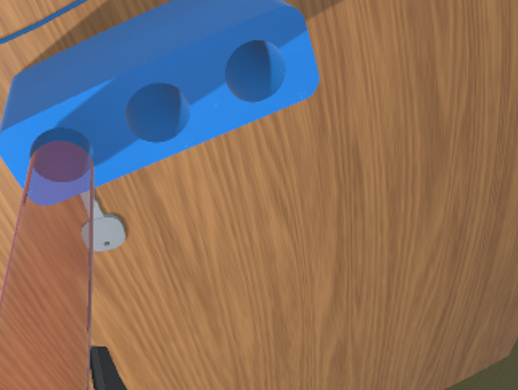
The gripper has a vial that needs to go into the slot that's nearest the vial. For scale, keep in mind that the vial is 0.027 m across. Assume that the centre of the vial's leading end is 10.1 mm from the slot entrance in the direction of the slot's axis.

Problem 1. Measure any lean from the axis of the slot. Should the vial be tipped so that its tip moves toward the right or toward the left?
Its tip should move toward the left.
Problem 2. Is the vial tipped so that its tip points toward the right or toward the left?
Its tip points toward the right.
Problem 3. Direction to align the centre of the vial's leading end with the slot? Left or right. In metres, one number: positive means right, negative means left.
0.0000
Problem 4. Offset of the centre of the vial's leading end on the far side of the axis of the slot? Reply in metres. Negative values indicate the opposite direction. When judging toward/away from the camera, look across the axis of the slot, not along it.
0.0000
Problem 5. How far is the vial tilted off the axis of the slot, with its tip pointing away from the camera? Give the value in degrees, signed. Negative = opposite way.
+0.1
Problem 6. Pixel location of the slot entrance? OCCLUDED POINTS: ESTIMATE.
[61, 155]
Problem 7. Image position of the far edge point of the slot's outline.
[61, 182]
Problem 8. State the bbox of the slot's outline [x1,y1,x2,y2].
[30, 127, 93, 182]
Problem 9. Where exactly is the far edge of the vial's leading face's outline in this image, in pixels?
[61, 192]
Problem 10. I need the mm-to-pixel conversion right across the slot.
2.3
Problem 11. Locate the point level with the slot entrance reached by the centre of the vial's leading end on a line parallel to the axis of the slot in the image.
[61, 155]
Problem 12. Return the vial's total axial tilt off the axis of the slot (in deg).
3.1
